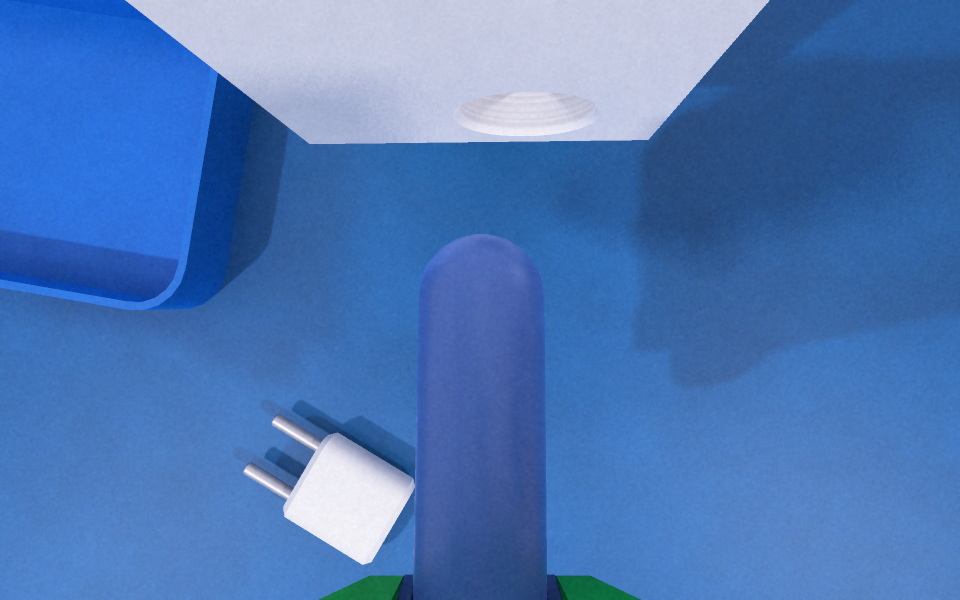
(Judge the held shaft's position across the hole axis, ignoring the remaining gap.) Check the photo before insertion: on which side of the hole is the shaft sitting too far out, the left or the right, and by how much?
The left, 8.8 mm
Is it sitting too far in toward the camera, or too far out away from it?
Too far in toward the camera
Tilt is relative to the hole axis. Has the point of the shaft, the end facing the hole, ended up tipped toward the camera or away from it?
Away from it
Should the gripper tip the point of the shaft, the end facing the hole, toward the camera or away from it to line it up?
Toward the camera
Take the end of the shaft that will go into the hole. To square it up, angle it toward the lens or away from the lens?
Toward the lens
